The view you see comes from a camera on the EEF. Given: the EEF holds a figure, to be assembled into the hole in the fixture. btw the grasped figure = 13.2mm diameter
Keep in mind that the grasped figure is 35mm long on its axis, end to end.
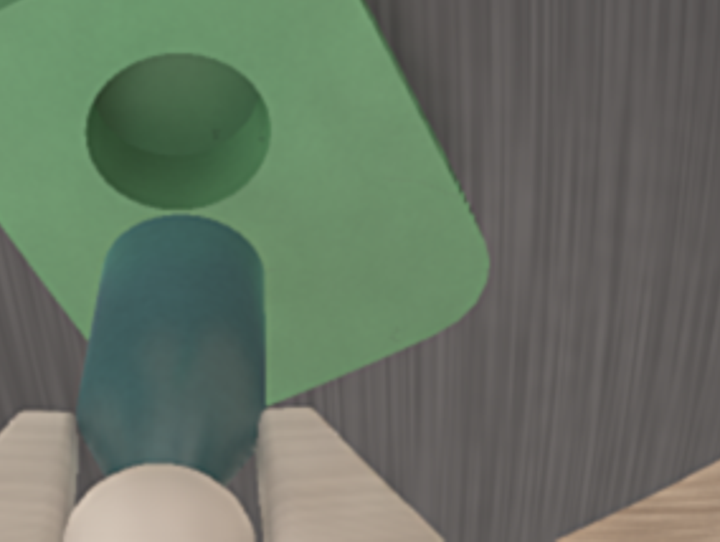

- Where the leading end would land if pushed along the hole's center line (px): [180, 193]
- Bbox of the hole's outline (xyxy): [86, 53, 270, 210]
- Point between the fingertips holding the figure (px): [166, 433]
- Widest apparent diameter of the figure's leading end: 150 px
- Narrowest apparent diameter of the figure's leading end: 114 px
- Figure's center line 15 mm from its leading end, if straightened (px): [188, 399]
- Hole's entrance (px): [178, 134]
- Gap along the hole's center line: 12.4 mm
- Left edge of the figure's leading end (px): [109, 274]
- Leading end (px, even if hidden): [183, 275]
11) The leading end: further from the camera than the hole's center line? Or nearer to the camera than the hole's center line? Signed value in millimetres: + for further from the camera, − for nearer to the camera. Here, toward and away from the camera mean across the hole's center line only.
6.3
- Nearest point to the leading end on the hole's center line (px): [181, 213]
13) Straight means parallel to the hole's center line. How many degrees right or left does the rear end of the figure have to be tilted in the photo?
4.3° right.
